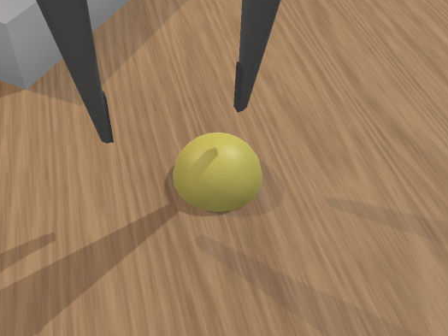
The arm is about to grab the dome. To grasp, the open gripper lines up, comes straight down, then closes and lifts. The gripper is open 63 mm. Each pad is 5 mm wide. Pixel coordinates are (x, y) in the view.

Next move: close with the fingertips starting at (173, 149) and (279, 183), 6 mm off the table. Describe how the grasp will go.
It's held firmly, and lifts cleanly.
